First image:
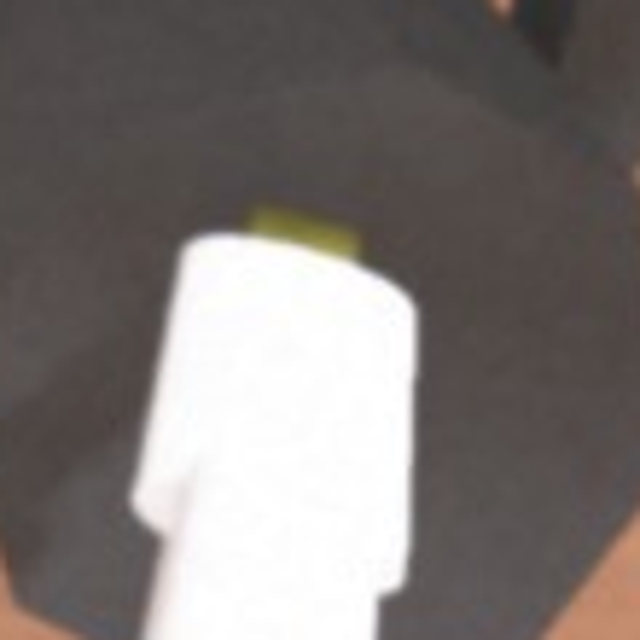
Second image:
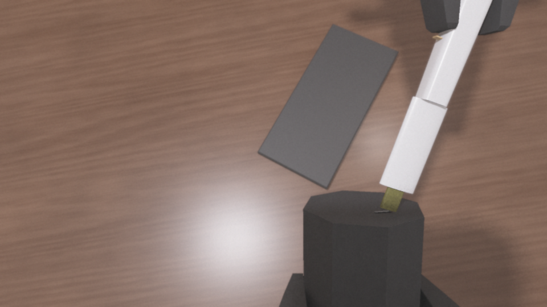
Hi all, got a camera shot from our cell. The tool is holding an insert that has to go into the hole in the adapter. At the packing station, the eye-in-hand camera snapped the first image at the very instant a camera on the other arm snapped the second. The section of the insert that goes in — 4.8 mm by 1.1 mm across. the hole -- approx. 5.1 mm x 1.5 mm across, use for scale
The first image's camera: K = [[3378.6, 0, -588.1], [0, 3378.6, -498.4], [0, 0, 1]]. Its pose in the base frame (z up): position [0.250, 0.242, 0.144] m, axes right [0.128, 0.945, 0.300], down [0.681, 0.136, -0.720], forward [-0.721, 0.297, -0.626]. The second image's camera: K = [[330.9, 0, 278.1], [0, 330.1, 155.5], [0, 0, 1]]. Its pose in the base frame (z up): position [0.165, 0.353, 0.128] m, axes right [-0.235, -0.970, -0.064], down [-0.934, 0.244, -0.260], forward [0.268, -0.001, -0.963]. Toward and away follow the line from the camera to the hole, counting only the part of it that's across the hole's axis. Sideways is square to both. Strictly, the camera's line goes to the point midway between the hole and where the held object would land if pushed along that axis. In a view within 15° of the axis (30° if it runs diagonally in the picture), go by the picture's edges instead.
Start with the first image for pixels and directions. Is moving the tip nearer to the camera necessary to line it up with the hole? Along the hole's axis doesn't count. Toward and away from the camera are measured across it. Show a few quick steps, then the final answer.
The first image: tip at (302, 230), hole at (280, 268)
The second image: tip at (387, 209), hole at (383, 211)
Let g be the gap along the axis, d the offset away from the first image's camera, and s the offset to the right in the first image
s ≈ 1.7 mm
In the first image it looks -1.0 mm out along the axis: 0.54 g + 0.84 d - 0.01 s = -1.0
In the second image it looks 0.8 mm out along the axis: 0.95 g + 0.14 d - 0.28 s = 0.8
Solving: g = 1.7 mm, d = -2.2 mm
So: No

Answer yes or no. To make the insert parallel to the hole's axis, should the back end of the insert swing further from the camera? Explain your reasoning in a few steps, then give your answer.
Tip at (302, 230)
30 mm back along its center line: (266, 545)
If it were straight, that would be at (533, 632)
The difference has a component of 167.0 px nearer to the camera
At about 23.81 px/mm, that's 167.0 / 23.81 = 7.0 mm
Its back end leans asin(7.0 / 30) = 13° that way, so its tip points further from the camera
So: Yes

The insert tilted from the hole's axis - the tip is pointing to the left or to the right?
Right

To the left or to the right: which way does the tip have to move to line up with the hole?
Left
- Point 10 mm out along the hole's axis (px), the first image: (344, 385)
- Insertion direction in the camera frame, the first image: [-0.02, -0.28, 0.96]
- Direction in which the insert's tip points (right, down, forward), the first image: [0.29, -0.18, 0.94]
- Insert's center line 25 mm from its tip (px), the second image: (423, 119)
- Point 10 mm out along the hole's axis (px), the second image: (384, 176)
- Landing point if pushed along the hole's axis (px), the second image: (387, 215)
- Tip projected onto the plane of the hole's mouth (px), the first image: (292, 212)
